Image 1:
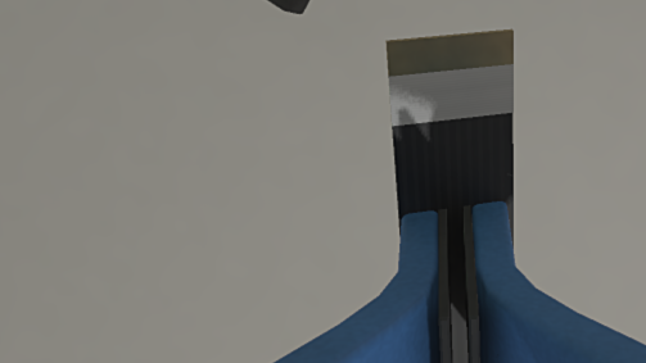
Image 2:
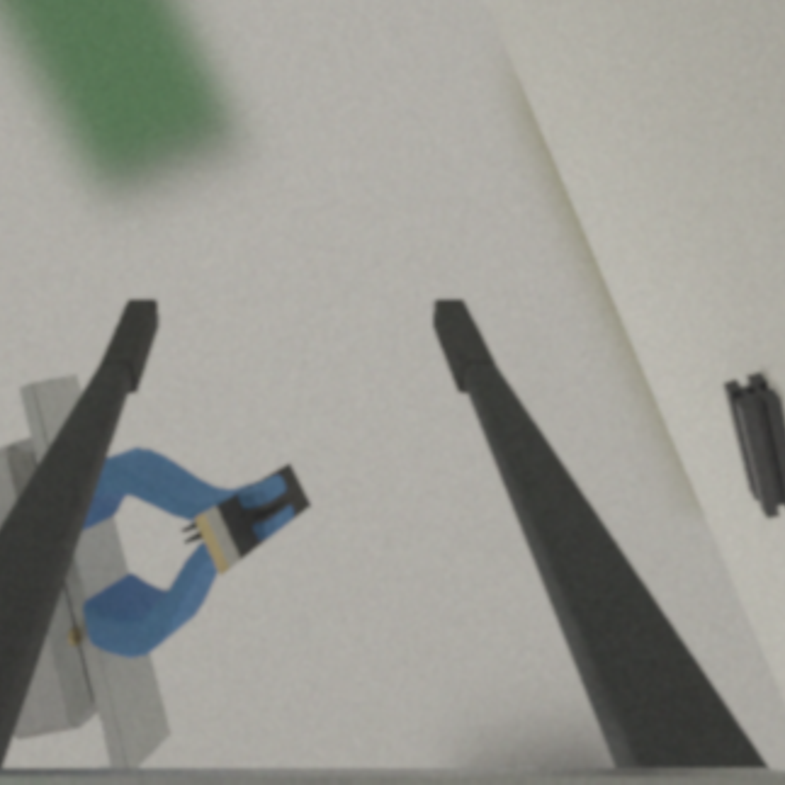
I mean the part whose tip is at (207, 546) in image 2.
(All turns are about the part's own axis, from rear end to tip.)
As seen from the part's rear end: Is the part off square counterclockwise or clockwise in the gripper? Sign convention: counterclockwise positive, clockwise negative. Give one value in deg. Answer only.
-10

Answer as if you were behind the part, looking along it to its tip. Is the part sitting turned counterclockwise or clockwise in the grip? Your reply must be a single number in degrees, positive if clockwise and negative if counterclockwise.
10

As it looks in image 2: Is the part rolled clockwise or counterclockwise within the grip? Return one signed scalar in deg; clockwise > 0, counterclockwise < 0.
-10

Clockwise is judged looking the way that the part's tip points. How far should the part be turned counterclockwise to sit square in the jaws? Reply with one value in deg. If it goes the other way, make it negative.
10
